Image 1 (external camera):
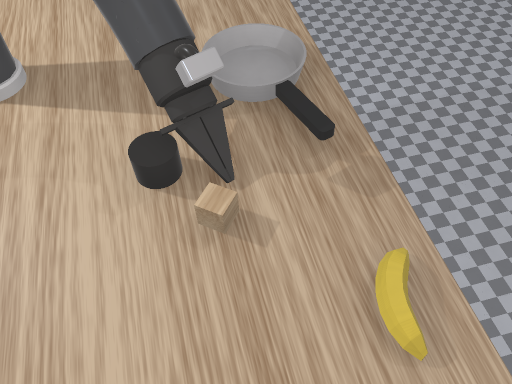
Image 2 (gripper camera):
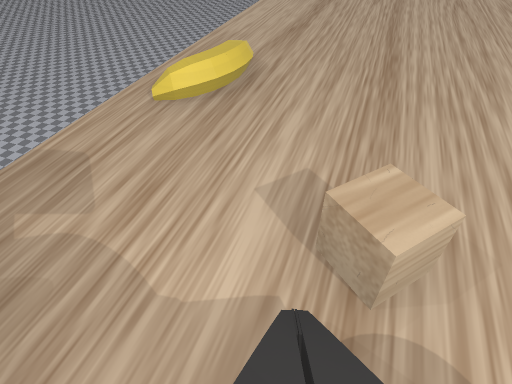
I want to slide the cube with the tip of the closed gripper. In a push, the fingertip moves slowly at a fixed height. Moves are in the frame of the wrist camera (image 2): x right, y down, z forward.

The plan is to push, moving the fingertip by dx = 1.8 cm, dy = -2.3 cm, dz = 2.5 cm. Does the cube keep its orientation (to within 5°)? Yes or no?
No
